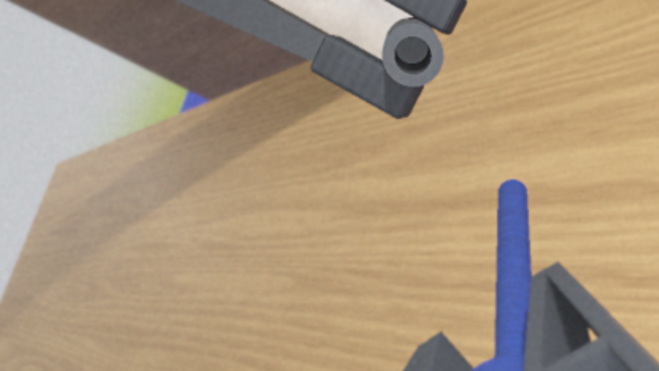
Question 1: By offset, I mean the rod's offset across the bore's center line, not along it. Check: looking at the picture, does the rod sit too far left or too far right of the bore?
Too far right
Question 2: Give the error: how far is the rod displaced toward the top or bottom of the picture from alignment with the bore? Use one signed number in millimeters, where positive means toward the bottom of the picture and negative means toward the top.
+23 mm
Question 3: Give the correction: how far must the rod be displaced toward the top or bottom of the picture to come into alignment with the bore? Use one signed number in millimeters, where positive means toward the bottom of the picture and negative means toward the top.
-23 mm
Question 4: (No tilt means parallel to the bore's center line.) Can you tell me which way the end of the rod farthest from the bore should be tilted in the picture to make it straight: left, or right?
Right
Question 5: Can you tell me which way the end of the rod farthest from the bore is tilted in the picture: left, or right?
Left
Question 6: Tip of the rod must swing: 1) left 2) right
1
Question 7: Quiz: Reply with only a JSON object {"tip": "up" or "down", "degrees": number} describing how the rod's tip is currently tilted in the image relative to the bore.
{"tip": "up", "degrees": 11}
